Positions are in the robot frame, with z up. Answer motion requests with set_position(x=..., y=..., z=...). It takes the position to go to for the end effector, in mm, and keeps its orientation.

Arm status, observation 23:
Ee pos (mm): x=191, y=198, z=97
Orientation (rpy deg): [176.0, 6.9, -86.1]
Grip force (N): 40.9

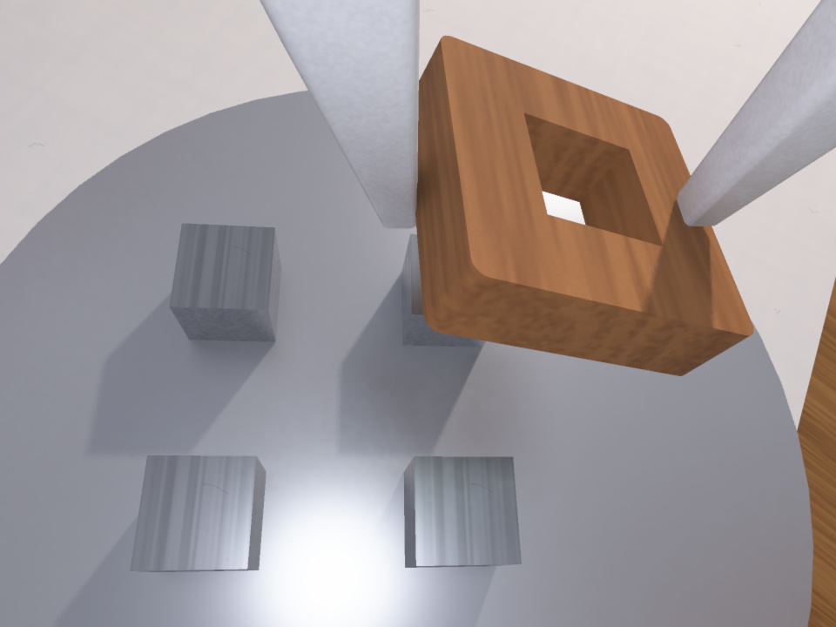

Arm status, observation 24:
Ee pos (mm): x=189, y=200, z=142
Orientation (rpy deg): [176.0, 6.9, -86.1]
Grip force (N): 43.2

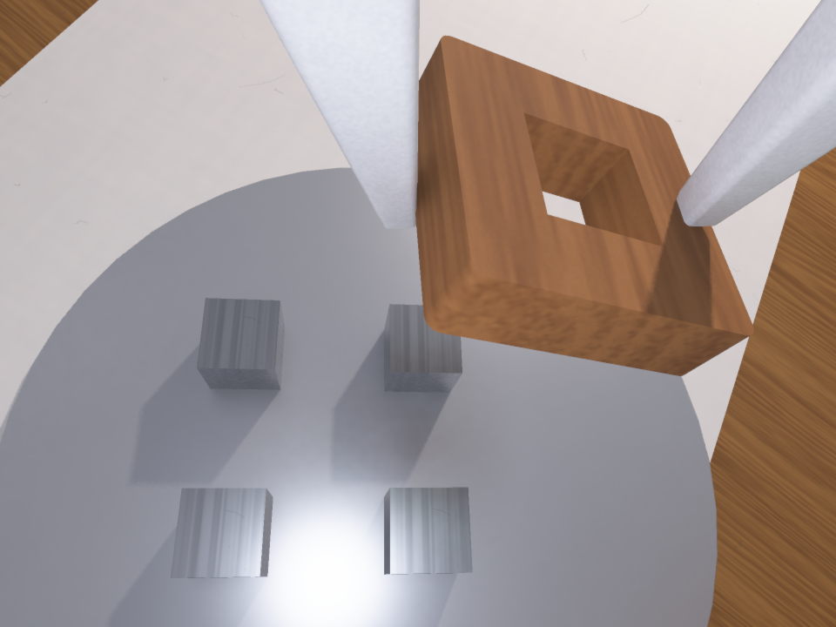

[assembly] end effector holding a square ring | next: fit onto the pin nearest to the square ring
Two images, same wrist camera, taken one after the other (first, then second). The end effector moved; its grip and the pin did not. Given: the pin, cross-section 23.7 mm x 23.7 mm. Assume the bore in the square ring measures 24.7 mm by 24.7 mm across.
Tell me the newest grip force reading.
43.2 N
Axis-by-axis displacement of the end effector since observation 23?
x=-2, y=2, z=45
